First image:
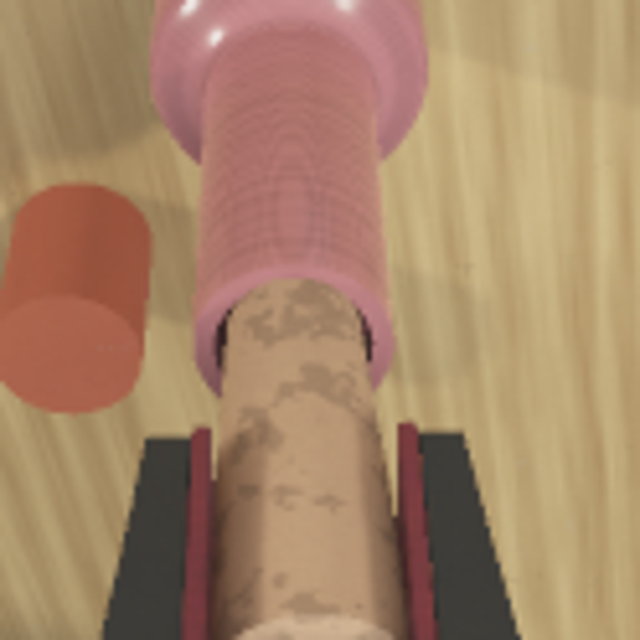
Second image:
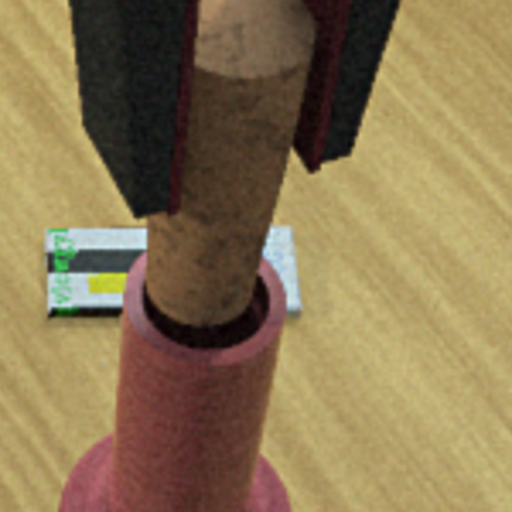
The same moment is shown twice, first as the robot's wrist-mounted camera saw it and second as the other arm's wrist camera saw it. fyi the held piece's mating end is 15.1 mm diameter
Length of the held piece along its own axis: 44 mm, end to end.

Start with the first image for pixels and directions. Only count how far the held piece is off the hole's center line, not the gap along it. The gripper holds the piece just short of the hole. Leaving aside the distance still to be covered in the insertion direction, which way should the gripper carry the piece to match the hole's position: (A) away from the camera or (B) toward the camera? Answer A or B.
A
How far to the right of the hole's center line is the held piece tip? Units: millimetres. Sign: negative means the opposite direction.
0.1
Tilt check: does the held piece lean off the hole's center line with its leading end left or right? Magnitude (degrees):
Left, 1°
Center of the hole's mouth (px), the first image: (293, 347)
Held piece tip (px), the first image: (294, 331)
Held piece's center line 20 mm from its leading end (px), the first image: (301, 473)
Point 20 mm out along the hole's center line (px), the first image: (295, 488)
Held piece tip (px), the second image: (199, 282)
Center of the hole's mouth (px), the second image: (205, 297)
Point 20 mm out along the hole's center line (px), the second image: (219, 190)
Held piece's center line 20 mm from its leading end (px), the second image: (215, 173)
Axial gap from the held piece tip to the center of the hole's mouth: 0.3 mm
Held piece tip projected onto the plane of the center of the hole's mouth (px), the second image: (198, 284)
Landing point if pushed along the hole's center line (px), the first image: (294, 329)
